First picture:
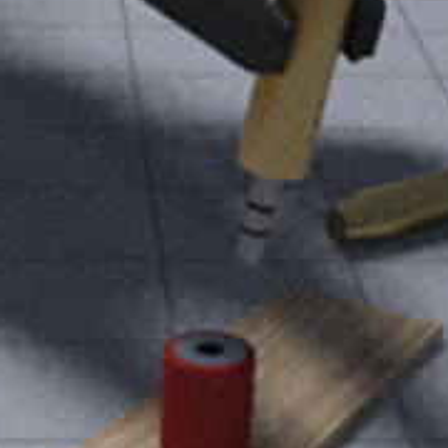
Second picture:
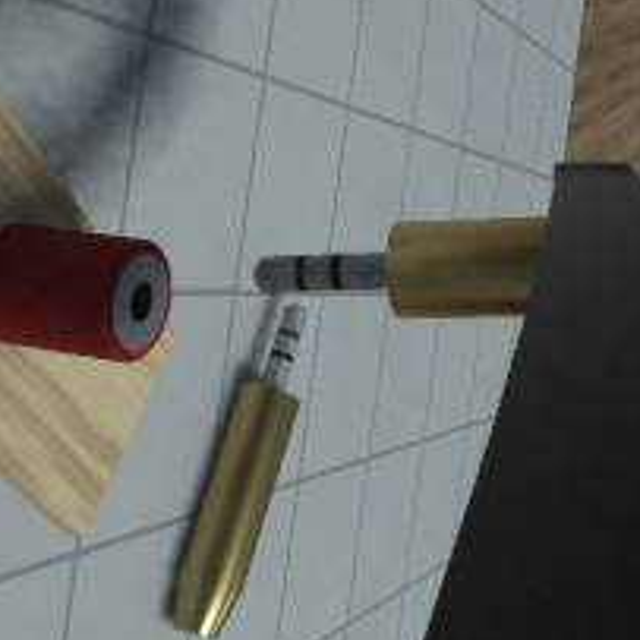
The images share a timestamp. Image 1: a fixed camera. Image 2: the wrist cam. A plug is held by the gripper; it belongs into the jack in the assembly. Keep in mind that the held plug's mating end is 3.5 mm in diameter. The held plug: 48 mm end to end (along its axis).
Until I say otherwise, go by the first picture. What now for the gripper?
Tilt the plug's back end 10° to the left and 4° further from the camera, pivoting on its tip. Shift the plug 0.0043 m to the left and 0.0011 m nearer to the camera. Then push it straight in.

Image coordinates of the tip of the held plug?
(247, 260)

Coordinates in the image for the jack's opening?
(210, 349)

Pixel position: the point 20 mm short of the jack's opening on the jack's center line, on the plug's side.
(217, 207)

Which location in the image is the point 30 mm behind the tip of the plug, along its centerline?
(302, 44)

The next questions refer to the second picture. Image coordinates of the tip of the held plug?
(258, 274)

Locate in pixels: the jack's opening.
(141, 302)

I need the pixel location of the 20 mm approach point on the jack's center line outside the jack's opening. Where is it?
(325, 329)

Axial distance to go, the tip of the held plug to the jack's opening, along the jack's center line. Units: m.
0.0126 m

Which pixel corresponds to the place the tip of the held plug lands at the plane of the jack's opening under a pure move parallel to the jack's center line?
(144, 258)

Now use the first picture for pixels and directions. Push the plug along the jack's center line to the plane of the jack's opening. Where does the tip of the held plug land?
(242, 347)

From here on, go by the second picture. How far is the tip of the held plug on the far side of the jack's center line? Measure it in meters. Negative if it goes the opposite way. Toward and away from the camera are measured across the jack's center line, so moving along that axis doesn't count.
-0.0009

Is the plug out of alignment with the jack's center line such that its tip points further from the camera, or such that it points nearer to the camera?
Nearer

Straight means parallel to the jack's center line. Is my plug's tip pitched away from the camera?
No.

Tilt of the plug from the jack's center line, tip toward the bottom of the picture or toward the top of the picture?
Down

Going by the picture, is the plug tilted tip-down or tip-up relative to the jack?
tip-down
